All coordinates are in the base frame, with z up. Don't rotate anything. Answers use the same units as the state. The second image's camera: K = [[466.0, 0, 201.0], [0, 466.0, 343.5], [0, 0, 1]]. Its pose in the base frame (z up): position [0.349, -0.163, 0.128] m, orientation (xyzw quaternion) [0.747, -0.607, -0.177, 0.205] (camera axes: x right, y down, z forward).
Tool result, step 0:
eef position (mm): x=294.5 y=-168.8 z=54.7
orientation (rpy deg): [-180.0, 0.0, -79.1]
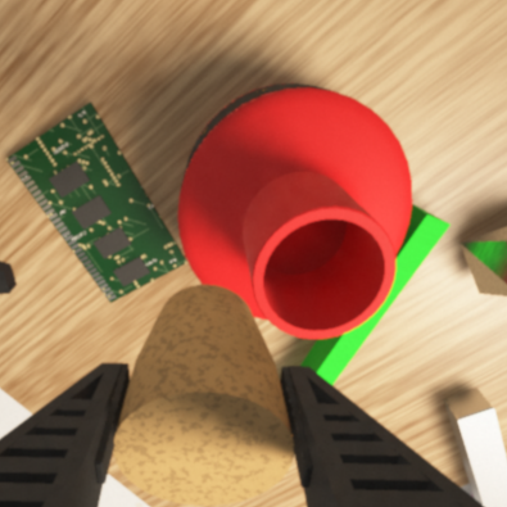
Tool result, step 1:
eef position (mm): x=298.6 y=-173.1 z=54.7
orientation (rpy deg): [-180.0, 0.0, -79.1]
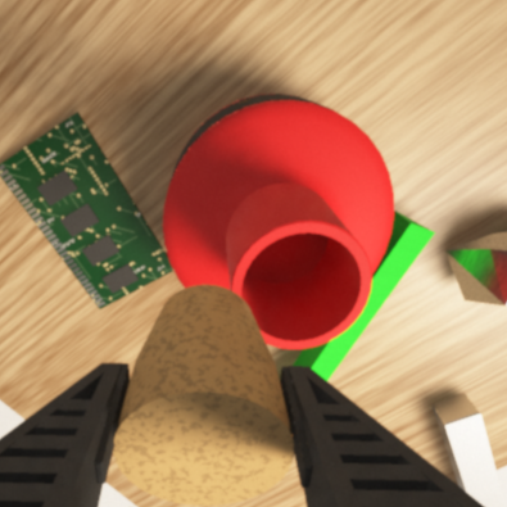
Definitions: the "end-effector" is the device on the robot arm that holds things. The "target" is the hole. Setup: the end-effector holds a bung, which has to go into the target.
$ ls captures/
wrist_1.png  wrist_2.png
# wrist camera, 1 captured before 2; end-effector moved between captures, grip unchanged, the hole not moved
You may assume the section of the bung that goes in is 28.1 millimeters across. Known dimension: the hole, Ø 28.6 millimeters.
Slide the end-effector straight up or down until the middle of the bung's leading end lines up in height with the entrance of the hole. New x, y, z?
x=298.6 y=-173.1 z=43.8

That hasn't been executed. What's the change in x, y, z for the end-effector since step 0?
x=4.1 y=-4.3 z=0.0

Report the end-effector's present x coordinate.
298.6

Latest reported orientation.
[-180.0, 0.0, -79.1]
